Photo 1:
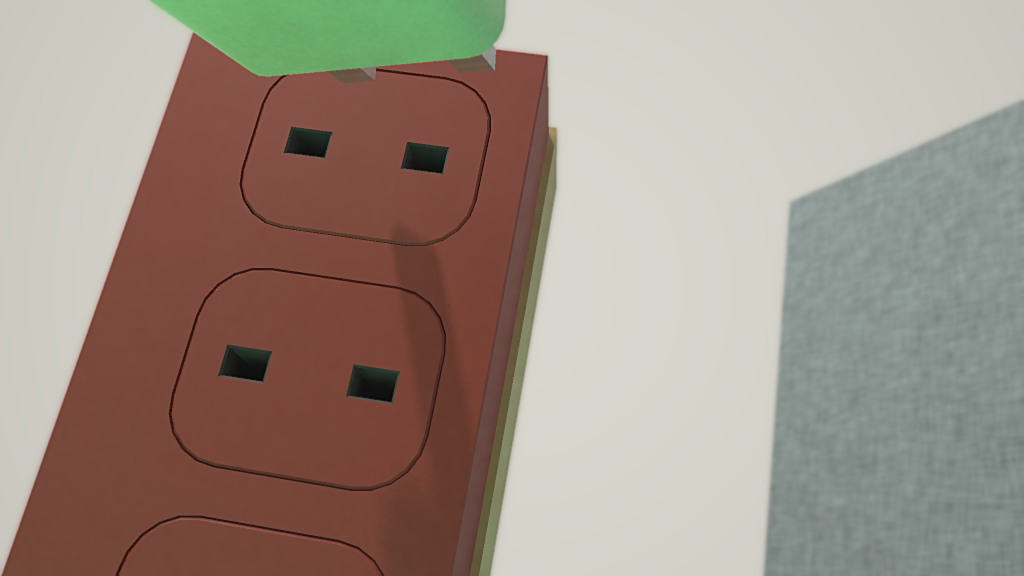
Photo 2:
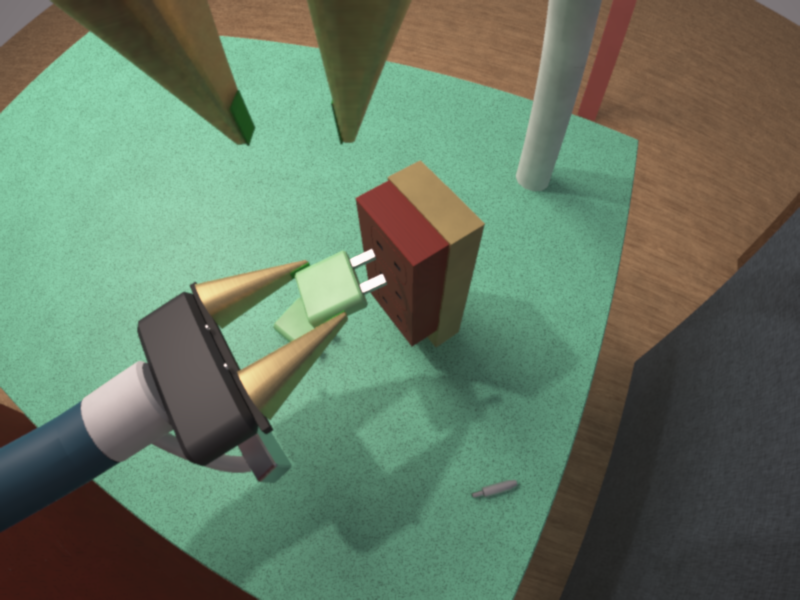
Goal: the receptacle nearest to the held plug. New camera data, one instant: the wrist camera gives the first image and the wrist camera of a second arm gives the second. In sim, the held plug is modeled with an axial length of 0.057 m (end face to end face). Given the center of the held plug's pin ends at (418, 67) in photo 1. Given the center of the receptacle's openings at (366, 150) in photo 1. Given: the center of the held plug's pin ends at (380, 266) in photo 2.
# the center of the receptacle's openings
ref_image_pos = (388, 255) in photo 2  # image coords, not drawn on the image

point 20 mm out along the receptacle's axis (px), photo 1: (342, 88)
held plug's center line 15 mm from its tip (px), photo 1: (379, 28)
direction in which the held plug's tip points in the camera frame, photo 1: [0.31, 0.17, 0.94]
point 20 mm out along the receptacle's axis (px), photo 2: (364, 270)
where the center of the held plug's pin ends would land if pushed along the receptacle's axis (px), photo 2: (395, 256)
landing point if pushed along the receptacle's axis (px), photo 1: (428, 107)

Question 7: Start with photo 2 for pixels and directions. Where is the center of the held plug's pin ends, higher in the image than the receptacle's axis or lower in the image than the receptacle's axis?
lower

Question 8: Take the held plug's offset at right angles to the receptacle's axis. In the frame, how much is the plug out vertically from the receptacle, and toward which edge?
3.2 mm, toward the bottom edge

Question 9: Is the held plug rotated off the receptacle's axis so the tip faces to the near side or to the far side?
near side

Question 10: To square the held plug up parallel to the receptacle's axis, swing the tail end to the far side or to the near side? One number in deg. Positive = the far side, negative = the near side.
-17.6

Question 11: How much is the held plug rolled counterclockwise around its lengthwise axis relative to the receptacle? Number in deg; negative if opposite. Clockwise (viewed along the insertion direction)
+5.1

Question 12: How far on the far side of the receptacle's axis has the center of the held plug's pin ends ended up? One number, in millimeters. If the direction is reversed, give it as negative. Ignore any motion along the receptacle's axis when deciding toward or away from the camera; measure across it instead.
-13.7

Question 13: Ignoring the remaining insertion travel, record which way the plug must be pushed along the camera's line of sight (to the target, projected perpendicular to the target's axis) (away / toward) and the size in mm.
Away, 13.7 mm

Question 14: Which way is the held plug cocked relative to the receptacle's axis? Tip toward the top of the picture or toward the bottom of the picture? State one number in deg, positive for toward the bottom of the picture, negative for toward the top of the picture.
+5.9

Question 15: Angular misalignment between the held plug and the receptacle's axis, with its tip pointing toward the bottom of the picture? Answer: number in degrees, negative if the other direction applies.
+5.9

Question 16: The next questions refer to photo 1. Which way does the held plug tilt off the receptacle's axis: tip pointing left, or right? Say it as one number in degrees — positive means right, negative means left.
+17.9

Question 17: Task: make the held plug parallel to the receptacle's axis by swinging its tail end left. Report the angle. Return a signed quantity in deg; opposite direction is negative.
-17.9
